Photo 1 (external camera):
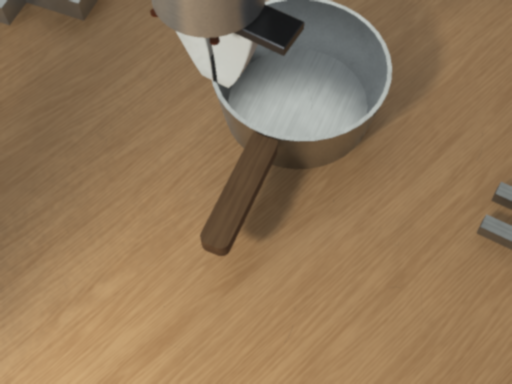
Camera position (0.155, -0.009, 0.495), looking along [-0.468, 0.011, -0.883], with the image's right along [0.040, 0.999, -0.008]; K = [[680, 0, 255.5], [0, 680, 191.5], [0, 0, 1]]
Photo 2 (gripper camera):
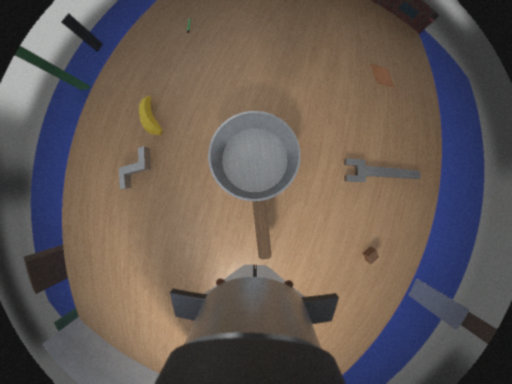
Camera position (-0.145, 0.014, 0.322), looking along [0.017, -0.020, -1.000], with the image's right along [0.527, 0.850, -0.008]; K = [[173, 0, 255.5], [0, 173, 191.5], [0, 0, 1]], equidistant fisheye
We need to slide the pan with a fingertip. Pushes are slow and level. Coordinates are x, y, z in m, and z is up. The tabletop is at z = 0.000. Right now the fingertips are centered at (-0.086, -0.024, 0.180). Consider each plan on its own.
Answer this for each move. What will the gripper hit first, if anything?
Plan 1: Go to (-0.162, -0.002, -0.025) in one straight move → The pan
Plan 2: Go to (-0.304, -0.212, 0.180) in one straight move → Nothing
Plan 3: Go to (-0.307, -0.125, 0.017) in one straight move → Nothing
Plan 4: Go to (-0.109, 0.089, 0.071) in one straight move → Nothing
